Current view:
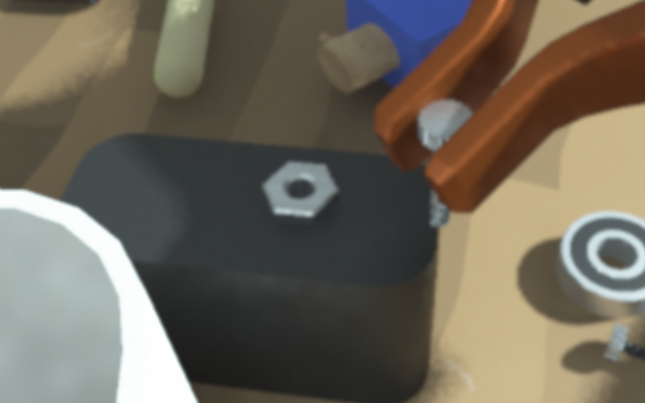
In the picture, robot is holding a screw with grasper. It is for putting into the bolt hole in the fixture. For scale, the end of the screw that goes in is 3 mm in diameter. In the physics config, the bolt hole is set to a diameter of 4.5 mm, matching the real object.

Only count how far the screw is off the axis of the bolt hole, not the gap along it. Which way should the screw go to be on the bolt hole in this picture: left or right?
left
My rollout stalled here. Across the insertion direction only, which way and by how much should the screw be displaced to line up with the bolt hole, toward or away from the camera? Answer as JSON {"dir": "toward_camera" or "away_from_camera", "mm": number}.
{"dir": "away_from_camera", "mm": 9.9}
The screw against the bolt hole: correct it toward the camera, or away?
away
